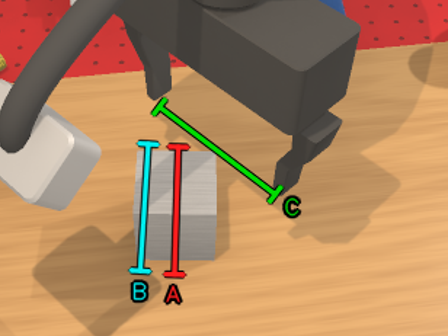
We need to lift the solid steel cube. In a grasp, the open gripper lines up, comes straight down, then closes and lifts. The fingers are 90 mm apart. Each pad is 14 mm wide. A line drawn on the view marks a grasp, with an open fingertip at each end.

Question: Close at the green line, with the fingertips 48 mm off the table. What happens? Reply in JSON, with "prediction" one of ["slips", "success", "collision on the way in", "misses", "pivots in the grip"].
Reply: {"prediction": "misses"}
